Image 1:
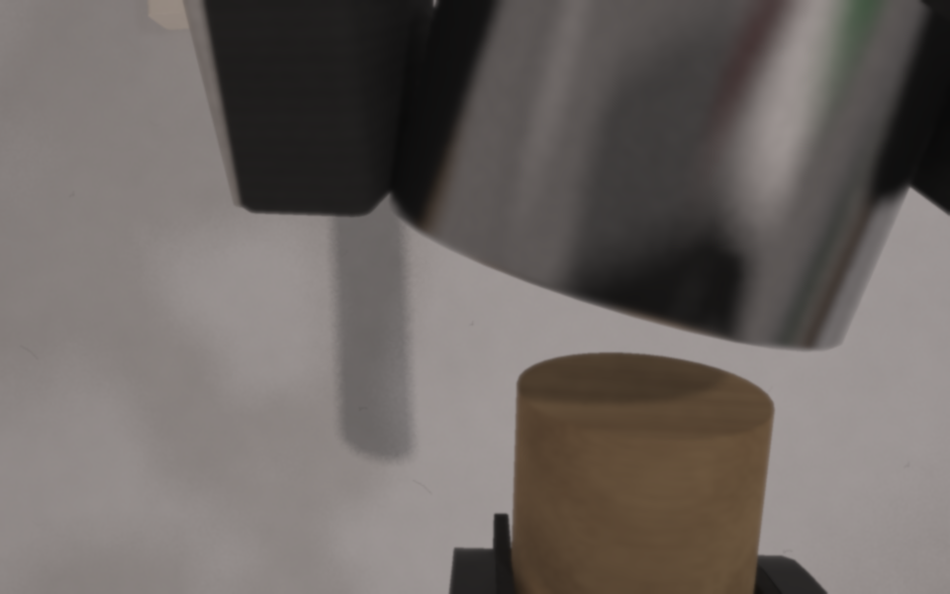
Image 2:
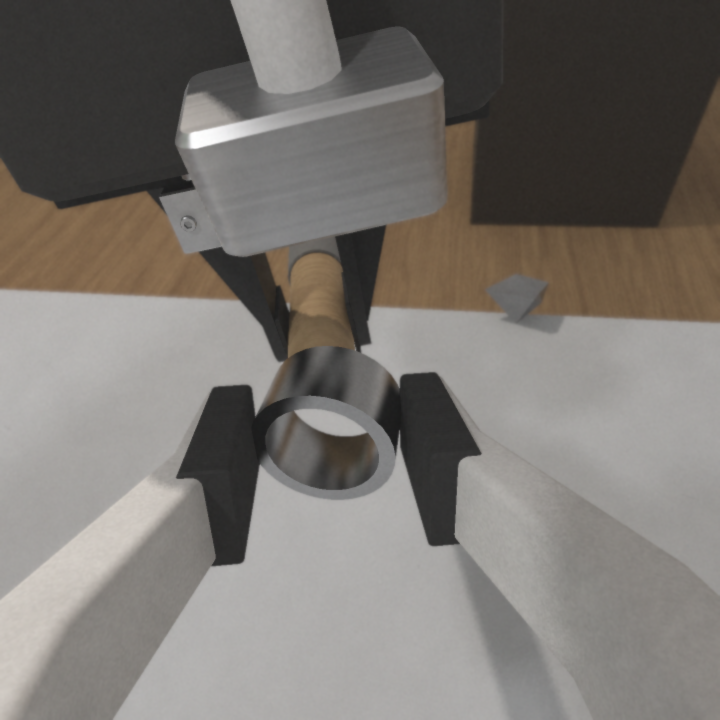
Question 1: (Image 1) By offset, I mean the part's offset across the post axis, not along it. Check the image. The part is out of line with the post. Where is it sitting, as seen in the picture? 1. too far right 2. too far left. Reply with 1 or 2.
2

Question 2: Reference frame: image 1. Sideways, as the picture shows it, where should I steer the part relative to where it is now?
Further right

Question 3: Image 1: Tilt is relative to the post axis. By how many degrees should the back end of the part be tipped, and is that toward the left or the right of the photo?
14°, toward the left.
